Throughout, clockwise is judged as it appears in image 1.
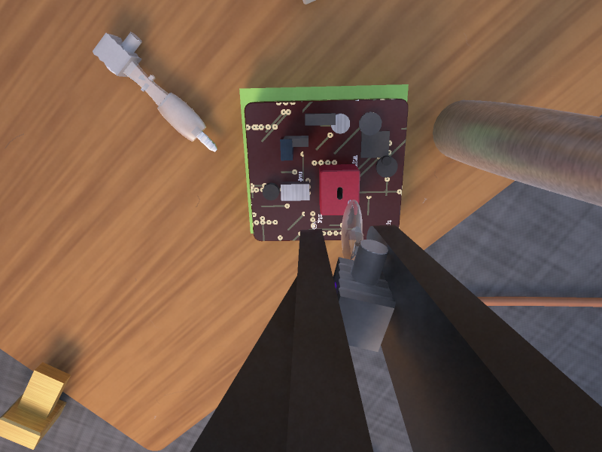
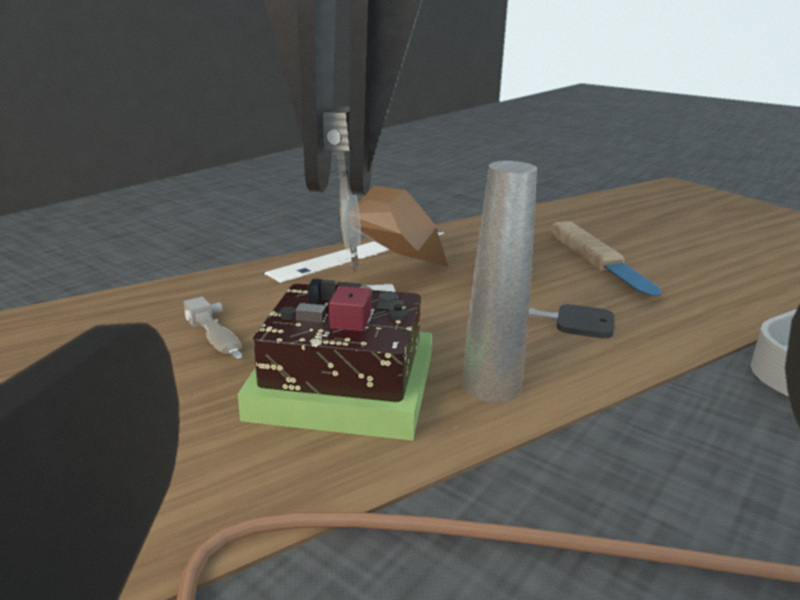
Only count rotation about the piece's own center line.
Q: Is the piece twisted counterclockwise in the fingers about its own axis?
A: No
